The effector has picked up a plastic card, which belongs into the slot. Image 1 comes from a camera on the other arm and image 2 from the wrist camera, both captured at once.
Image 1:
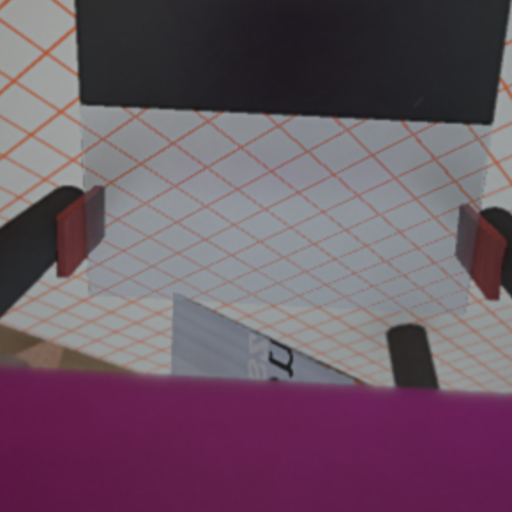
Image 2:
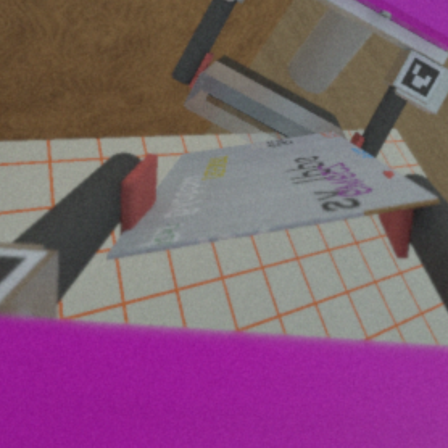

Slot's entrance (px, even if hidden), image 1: x=277, y=278
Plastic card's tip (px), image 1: x=261, y=333
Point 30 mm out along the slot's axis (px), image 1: x=271, y=405
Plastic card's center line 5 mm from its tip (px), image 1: x=260, y=356
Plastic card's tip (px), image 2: x=259, y=143
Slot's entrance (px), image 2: x=270, y=130
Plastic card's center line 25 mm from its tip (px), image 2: x=262, y=156
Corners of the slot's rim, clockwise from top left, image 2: x=208, y=93, x=334, y=161, x=330, y=167, x=204, y=100
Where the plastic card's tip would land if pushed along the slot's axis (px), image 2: x=261, y=132
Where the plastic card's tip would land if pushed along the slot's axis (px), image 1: x=263, y=271
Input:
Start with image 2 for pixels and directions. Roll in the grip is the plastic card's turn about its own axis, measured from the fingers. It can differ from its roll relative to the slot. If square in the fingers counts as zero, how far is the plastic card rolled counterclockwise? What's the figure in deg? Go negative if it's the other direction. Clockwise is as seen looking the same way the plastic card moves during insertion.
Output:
12.0
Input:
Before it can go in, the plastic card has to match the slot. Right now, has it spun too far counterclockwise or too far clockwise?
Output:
counterclockwise
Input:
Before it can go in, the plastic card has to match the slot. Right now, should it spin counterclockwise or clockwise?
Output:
clockwise
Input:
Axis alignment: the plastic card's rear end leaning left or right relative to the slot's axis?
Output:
Right
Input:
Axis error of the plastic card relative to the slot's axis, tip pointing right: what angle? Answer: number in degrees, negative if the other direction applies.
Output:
-4.0
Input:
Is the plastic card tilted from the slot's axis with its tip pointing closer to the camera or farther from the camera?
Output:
Farther
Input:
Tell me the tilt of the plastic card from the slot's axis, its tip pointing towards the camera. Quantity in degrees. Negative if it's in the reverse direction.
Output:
-9.3
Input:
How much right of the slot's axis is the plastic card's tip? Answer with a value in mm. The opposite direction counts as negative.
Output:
-3
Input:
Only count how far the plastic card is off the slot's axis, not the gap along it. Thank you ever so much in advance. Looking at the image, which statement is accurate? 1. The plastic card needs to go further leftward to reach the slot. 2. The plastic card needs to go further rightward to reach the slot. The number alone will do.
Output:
2
